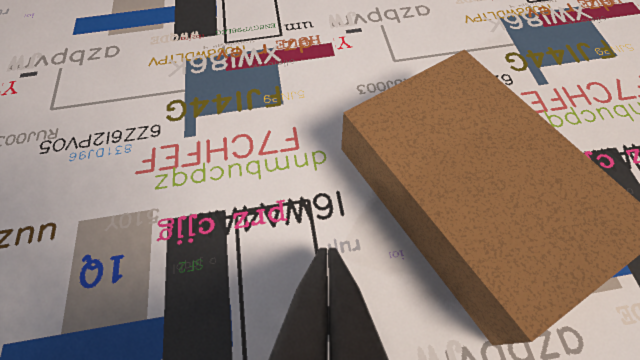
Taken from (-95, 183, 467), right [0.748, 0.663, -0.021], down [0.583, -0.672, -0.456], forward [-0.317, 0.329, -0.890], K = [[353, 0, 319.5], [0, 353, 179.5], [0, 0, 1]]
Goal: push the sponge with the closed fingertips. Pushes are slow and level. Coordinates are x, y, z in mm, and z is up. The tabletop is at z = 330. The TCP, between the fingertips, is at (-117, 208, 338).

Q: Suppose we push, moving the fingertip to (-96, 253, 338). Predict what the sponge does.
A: It slides along with almost no turn.

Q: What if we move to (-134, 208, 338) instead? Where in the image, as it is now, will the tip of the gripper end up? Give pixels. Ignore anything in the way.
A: (293, 228)
